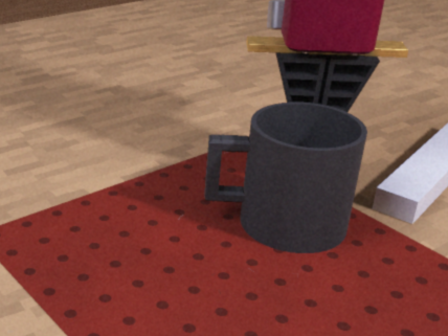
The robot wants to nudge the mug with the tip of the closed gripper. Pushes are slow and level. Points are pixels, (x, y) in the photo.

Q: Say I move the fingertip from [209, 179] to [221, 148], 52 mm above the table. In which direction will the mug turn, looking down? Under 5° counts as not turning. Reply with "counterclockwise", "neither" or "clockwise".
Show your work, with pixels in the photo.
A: In the photo, it goes mostly up.
The center of mass is at [290, 183]. Projected to the push's height, it's at [293, 160].
The push's line passes left of the center of mass.
Pushing up, left of the center of mass, turns it clockwise.
Answer: clockwise
